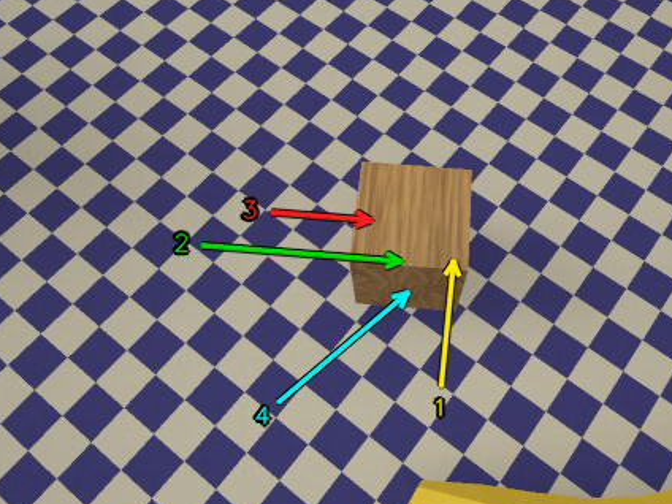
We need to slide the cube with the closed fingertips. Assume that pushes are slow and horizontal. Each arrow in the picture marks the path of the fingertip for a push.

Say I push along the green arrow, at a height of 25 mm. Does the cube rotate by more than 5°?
Yes
